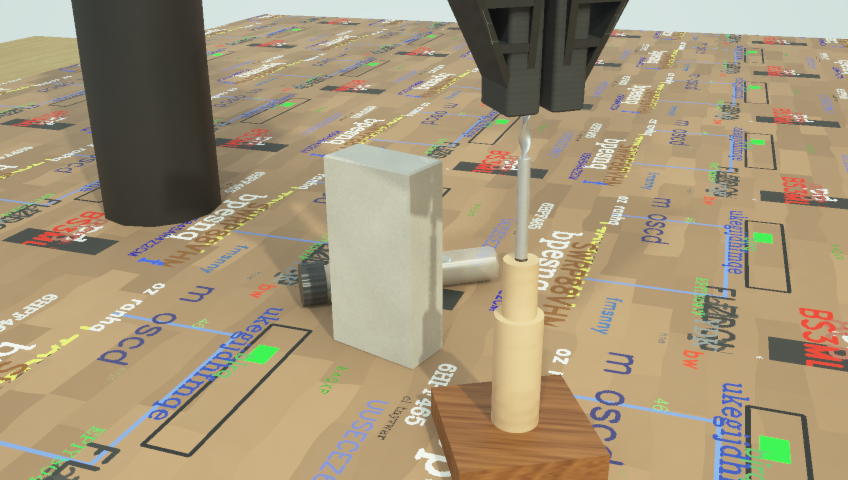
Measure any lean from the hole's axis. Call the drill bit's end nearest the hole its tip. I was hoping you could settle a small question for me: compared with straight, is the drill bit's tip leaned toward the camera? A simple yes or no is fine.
Yes
